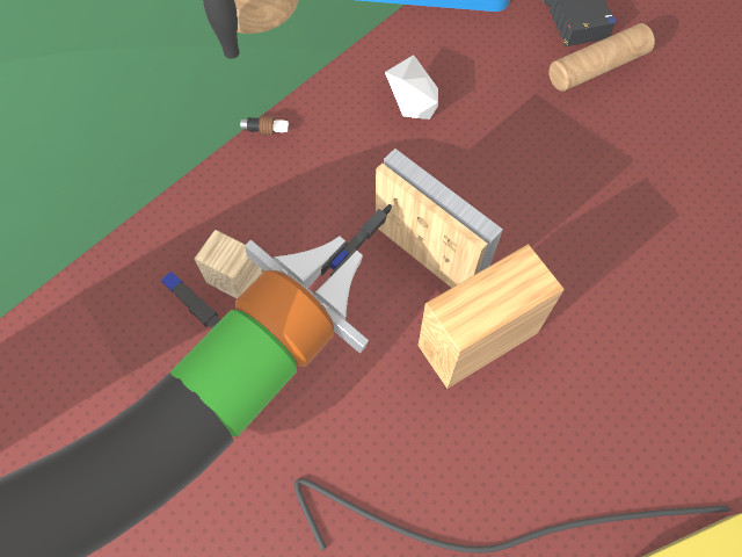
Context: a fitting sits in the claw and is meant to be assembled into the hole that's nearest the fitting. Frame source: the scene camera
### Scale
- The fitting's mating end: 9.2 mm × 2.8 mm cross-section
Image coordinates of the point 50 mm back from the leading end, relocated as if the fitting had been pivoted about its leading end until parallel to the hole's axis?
(341, 253)
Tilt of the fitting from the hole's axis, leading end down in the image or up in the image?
Up
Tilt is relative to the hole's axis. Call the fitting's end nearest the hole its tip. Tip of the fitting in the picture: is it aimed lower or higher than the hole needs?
higher
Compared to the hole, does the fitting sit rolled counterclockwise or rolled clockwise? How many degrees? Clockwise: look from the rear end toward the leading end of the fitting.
Hard to tell from this view: probably between 23° clockwise and 19° counterclockwise. A closer look or another angle would help.
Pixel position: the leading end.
(390, 206)
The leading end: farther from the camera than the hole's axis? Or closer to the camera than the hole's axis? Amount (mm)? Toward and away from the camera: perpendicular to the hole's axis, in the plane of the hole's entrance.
0.0 mm
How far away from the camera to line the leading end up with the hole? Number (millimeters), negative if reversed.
0.0
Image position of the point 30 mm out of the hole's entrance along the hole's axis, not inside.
(366, 228)
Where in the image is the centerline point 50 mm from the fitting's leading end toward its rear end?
(343, 255)
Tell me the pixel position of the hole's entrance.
(395, 201)
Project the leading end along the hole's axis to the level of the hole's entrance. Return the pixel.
(395, 201)
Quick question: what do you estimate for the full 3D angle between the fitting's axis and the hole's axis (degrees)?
3°
